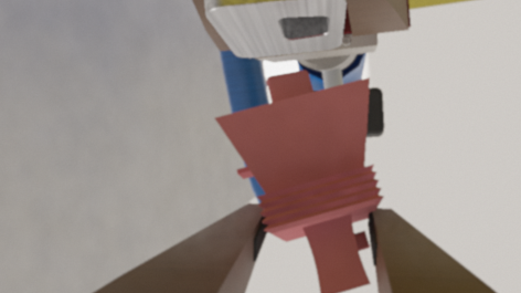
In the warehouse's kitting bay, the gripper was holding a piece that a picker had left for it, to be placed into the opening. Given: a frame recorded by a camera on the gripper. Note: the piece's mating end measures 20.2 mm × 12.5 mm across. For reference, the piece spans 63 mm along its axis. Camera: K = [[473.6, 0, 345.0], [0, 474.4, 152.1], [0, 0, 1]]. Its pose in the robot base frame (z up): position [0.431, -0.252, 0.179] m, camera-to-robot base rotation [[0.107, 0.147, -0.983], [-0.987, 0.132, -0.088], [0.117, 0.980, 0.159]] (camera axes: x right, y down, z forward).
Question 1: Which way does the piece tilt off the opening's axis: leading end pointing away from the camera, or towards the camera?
away
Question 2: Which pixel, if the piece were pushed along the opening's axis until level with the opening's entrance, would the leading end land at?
[283, 31]
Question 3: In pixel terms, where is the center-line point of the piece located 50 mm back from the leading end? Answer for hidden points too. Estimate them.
[332, 243]
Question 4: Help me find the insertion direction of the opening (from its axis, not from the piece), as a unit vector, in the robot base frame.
[-0.20, -0.02, -0.98]
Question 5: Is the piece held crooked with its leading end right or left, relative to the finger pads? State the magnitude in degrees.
left, 18 degrees
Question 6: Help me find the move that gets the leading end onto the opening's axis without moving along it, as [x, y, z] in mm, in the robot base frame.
[1.6, -6.7, -0.2]
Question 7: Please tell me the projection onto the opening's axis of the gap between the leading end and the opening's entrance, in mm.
16.5 mm
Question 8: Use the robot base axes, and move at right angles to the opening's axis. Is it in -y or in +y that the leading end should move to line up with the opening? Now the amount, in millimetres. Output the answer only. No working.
-y, 6.7 mm
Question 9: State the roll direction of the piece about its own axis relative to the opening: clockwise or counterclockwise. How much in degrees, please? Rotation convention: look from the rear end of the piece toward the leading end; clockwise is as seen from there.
clockwise, 1 degree
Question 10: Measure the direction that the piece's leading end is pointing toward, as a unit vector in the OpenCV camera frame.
[-0.27, -0.93, 0.23]
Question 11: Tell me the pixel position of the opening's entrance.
[305, 28]
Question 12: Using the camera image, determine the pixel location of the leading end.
[289, 84]
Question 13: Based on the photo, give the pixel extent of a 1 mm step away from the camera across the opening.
1.0
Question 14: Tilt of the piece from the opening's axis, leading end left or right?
left
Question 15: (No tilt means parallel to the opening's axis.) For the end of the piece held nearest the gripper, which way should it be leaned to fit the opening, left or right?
left
